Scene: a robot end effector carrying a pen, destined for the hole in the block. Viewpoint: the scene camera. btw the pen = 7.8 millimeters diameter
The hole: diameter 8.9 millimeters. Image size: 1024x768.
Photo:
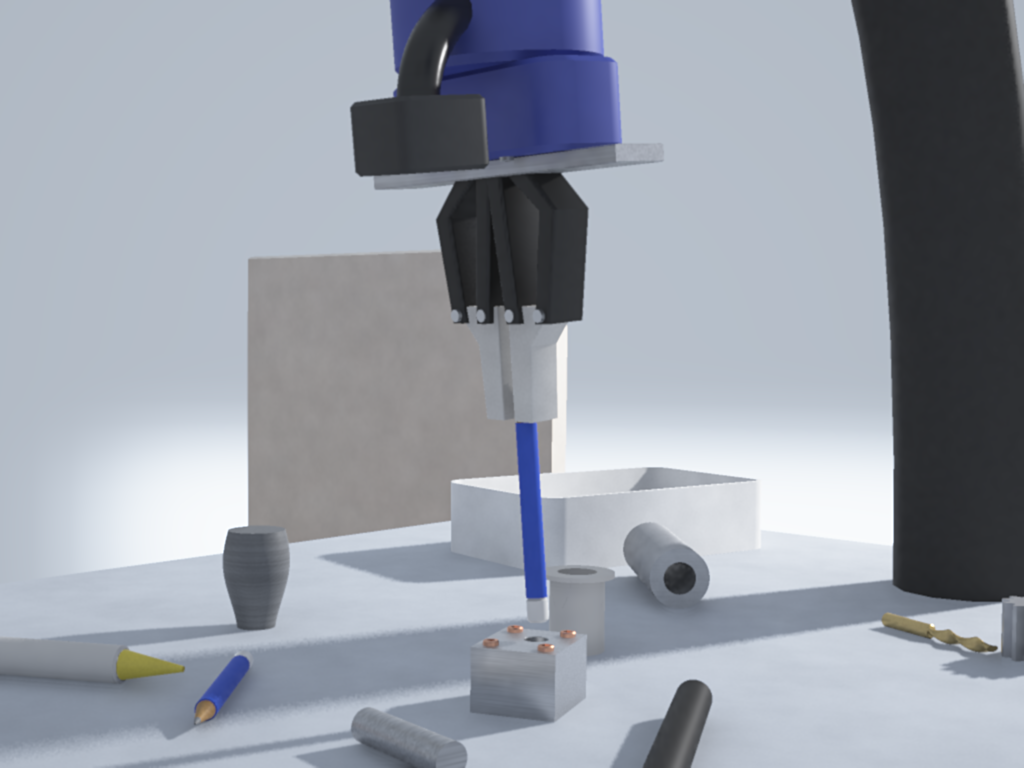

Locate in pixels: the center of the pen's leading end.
(538, 622)
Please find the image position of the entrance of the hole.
(536, 639)
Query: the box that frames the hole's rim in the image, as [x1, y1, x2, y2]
[523, 636, 548, 641]
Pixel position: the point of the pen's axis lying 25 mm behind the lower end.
(533, 552)
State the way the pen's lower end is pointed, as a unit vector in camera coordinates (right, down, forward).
[0.06, 1.00, -0.04]
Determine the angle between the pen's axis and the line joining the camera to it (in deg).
82
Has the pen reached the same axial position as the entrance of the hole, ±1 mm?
No
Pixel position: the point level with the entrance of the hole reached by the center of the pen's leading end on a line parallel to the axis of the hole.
(537, 638)
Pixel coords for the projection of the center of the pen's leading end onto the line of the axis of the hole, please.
(536, 622)
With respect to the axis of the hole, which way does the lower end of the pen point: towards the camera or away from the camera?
Towards
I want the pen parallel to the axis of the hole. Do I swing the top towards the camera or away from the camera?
Towards
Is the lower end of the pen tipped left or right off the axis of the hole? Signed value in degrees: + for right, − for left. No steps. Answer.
4
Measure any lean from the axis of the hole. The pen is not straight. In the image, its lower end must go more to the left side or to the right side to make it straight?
left
